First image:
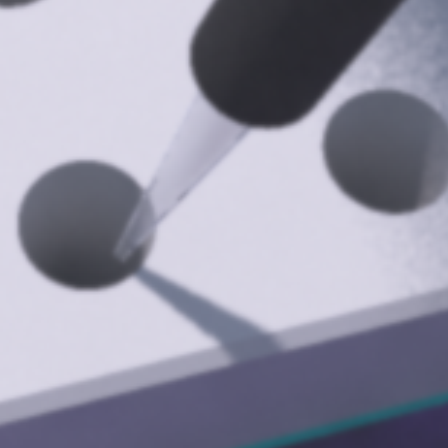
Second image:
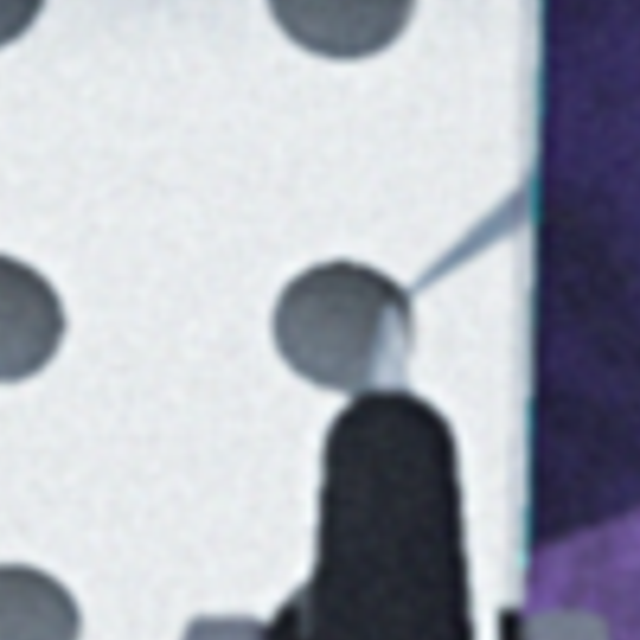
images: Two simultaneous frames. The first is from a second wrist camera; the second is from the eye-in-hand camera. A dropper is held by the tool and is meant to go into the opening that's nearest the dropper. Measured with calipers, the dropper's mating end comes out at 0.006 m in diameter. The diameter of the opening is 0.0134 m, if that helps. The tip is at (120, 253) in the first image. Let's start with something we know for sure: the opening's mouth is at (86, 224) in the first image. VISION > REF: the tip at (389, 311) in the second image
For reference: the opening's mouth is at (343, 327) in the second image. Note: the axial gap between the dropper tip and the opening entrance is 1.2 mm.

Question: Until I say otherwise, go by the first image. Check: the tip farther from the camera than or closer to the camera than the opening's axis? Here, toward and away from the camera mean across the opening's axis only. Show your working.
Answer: The first image: tip at (120, 253), opening at (86, 224)
The second image: tip at (389, 311), opening at (343, 327)
Let g be the gap along the axis, d the offset away from the first image's camera, and s the offset to the right in the first image
s ≈ 3.6 mm
In the first image it looks -2.4 mm out along the axis: 0.35 g + 0.94 d - 0.03 s = -2.4
In the second image it looks -1.9 mm out along the axis: 0.41 g - 0.25 d - 0.88 s = -1.9
Solving: g = 1.3 mm, d = -2.9 mm
So: Closer
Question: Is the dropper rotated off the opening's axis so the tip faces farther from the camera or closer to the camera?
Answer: Closer
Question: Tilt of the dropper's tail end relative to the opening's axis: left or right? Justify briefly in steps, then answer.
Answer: Tip at (120, 253)
50 mm back along its center line: (291, 17)
If it were straight, that would be at (164, 11)
The difference has a component of 128.0 px right
At about 14.74 px/mm, that's 128.0 / 14.74 = 8.7 mm
Its tail end leans asin(8.7 / 50) = 10° that way, so its tip points left
So: Right
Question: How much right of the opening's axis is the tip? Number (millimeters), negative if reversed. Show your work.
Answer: Tip at (120, 253), opening at (86, 224)
Gap along the axis ≈ 1.2 mm
Pushed straight in, it lands at (119, 258)
Its miss has a component of 37.7 px right
Scale that way ≈ 10.48 px/mm
Offset = 37.7 / 10.48 = 3.6 mm
So: +3.6
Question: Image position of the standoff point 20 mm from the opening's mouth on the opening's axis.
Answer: (96, 143)
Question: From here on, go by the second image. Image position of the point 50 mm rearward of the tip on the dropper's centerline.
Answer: (390, 487)
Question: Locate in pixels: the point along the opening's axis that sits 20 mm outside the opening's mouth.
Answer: (329, 428)
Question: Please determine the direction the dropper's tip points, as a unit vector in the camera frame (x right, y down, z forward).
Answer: [-0.05, -0.29, 0.95]
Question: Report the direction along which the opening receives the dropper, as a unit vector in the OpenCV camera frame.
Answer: [0.00, -0.45, 0.89]
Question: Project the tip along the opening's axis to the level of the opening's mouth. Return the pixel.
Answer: (390, 305)
